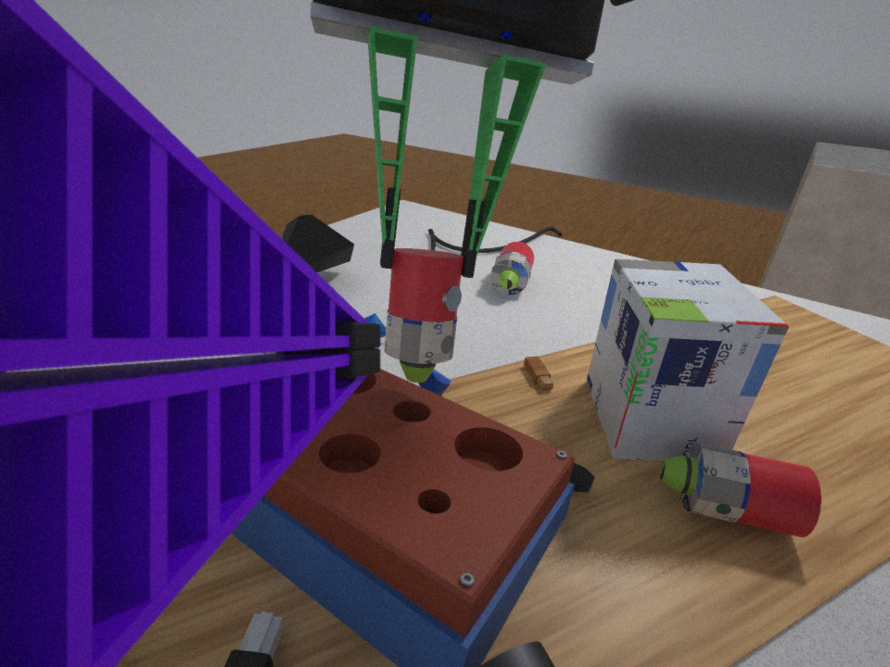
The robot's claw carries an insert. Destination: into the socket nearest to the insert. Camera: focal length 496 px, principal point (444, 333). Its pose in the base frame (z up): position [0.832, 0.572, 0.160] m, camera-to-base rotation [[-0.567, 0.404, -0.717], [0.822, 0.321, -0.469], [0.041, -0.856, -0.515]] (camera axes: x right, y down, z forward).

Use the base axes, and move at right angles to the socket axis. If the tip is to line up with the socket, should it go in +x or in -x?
+x
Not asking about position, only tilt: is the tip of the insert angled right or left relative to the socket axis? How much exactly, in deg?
1° right
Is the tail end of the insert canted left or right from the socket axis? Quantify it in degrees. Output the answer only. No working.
1° left
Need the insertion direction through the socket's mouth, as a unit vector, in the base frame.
[0.14, 0.00, -0.99]
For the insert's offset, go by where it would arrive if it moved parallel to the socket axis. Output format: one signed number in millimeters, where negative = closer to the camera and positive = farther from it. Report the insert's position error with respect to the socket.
9.5
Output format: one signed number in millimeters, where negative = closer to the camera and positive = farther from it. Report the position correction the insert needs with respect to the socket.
-9.5
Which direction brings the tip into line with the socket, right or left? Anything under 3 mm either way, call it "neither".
neither
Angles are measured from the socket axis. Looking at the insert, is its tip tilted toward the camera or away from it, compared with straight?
toward
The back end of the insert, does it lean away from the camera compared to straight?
Yes
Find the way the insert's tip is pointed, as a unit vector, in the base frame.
[0.27, 0.11, -0.96]
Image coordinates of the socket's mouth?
(411, 410)
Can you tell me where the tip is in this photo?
(416, 379)
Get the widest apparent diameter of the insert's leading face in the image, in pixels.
20
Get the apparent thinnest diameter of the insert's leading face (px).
7
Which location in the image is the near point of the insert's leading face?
(415, 382)
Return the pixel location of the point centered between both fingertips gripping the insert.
(426, 271)
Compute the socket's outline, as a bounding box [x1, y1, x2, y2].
[393, 400, 430, 421]
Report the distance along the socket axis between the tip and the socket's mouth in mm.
13.4 mm
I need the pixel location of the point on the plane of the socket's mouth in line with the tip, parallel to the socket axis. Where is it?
(414, 400)
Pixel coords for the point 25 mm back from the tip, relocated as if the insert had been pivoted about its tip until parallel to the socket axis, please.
(420, 336)
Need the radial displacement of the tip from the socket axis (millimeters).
9.6
